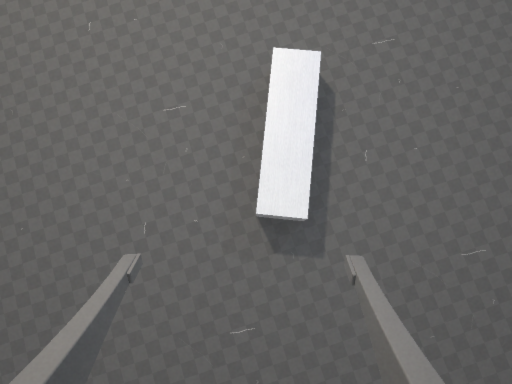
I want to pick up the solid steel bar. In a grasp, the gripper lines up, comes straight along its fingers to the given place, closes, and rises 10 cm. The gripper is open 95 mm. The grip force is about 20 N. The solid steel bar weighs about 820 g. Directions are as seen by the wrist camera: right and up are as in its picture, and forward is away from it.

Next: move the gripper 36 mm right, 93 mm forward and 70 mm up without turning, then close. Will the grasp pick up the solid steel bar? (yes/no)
yes
